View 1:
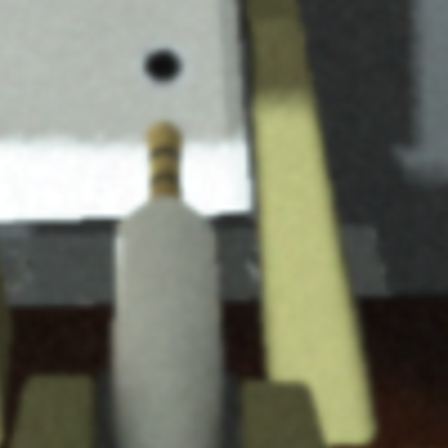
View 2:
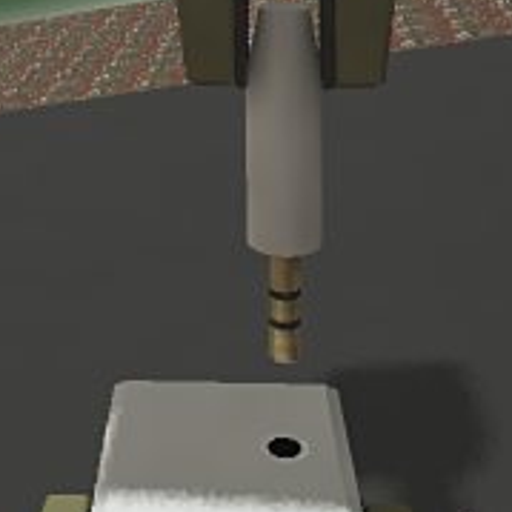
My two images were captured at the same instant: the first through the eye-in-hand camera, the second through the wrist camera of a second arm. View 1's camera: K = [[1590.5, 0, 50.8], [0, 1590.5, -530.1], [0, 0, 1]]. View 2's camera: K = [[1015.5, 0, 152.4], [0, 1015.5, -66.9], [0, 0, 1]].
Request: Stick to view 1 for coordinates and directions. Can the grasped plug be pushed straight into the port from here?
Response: Yes. It's lined up and straight, so push it straight in.
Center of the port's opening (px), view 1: x=163, y=66
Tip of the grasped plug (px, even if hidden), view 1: x=164, y=133
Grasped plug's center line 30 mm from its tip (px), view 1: x=168, y=386
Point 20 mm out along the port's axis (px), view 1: x=165, y=201
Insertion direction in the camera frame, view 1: [0.06, -0.24, 0.97]
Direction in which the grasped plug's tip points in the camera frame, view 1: [0.06, -0.24, 0.97]
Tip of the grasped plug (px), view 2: x=284, y=357
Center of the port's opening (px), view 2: x=284, y=447
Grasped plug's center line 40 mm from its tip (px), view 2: x=283, y=14
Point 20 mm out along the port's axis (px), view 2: x=284, y=283
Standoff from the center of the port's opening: 11 mm
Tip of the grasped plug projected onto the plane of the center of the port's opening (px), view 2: x=284, y=446
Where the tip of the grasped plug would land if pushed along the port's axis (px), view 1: x=163, y=64
